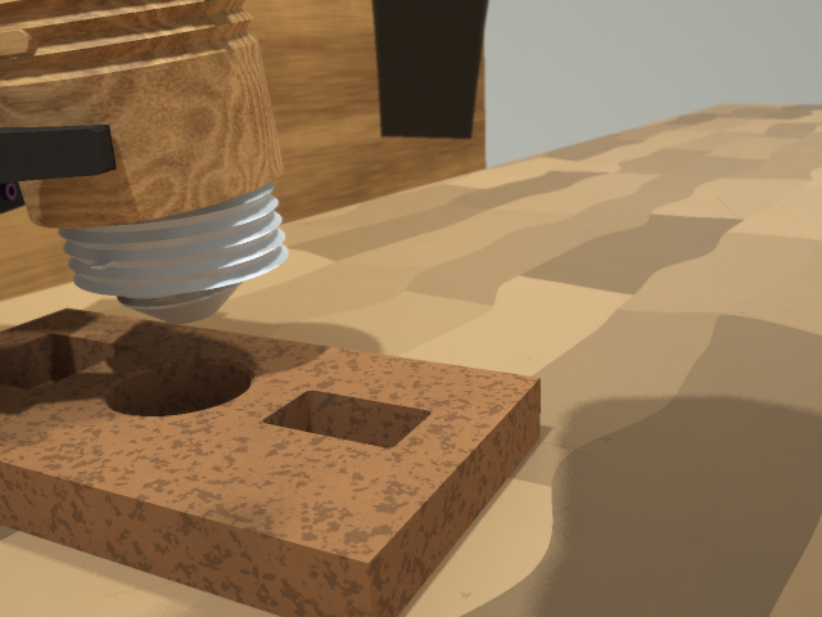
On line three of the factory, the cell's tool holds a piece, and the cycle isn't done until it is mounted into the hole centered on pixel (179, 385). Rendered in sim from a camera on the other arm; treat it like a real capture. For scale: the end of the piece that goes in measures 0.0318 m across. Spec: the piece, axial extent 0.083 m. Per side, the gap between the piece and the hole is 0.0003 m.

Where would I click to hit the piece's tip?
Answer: (192, 312)
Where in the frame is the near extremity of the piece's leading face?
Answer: (193, 321)
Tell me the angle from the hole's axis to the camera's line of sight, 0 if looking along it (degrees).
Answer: 69°
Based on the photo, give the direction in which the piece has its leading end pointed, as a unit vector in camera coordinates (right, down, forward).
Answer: [0.14, 0.92, 0.37]
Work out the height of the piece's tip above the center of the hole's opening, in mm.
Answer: 12 mm
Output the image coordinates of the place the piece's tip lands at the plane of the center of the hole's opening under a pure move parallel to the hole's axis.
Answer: (197, 357)
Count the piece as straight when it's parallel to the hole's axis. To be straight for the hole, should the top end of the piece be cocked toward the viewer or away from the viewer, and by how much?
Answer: Away from the viewer, 3°
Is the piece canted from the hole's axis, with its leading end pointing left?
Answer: No
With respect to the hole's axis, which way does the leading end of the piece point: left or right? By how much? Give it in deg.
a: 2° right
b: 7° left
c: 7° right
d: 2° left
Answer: c
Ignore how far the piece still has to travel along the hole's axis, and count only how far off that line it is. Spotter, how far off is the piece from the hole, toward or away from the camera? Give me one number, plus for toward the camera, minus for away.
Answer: -17 mm
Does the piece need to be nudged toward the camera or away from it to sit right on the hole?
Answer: Toward it
